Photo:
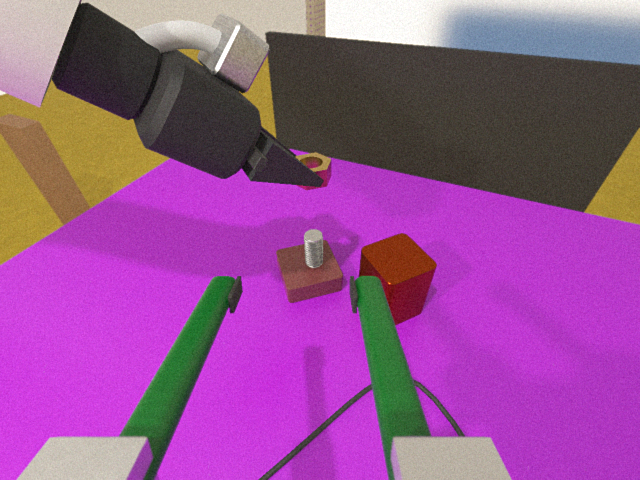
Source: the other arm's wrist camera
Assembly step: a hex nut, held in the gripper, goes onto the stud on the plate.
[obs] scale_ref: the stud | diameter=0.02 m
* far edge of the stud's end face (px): (313,229)
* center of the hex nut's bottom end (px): (311,179)
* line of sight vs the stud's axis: 48 deg
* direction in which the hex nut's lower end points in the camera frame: [0.03, 0.75, 0.66]
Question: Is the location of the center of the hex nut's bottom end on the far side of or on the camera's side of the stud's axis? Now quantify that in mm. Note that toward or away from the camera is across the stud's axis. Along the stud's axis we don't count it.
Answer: 0.1 mm to the far side
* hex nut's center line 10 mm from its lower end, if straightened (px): (311,169)
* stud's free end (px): (313,235)
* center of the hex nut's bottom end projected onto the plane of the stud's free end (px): (313,235)
